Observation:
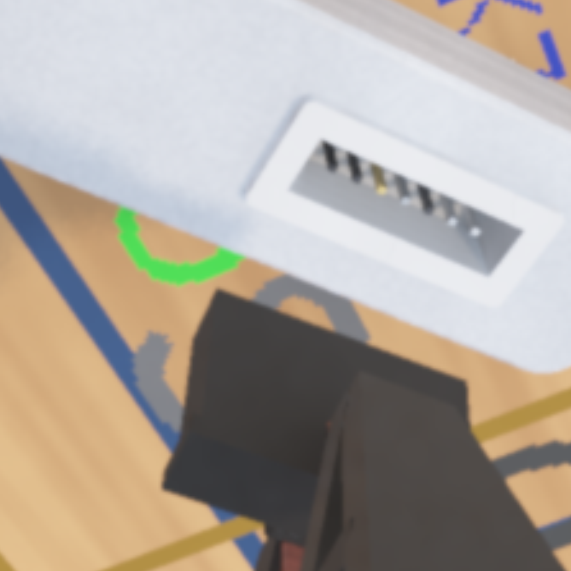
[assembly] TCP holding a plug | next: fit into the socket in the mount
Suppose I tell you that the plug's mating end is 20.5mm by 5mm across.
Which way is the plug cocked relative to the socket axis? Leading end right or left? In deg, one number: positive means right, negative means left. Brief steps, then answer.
Leading end at (331, 357)
10 mm back along its center line: (329, 440)
If it were straight, that would be at (346, 445)
The difference has a component of 16.0 px left
At about 14.0 px/mm, that's 16.0 / 14.0 = 1.1 mm
Its rear end leans asin(1.1 / 10) = 6° that way, so its leading end points right
Final answer: 6
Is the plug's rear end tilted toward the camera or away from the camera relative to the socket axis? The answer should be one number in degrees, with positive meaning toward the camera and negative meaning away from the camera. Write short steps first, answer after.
Leading end at (331, 357)
10 mm back along its center line: (329, 440)
If it were straight, that would be at (346, 445)
The difference has a component of 8.2 px toward the camera
At about 10.33 px/mm, that's 8.2 / 10.33 = 0.8 mm
Its rear end leans asin(0.8 / 10) = 5° that way, so its leading end points away from the camera
Final answer: 5
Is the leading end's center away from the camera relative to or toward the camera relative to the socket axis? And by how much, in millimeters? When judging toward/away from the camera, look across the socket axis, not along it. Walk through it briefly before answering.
Leading end at (331, 357), socket at (408, 210)
Gap along the axis ≈ 24.1 mm
Pushed straight in, it lands at (299, 179)
Its miss has a component of 54.7 px toward the camera
Scale that way ≈ 9.64 px/mm
Offset = 54.7 / 9.64 = 5.7 mm
Final answer: toward, 5.7 mm
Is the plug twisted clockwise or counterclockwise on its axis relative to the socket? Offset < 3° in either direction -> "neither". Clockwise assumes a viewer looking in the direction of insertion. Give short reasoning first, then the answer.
Across its leading end, its midline runs from (204, 310) to (452, 402)
Matched to the socket, that would run from (211, 299) to (445, 412)
So it's rolled about 6° counterclockwise
Final answer: counterclockwise
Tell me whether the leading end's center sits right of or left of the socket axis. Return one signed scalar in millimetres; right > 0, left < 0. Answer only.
-8.6
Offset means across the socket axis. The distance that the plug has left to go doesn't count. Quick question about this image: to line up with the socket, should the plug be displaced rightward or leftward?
It should be displaced rightward.
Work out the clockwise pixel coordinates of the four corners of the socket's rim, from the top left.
(320, 138), (525, 230), (489, 277), (286, 190)
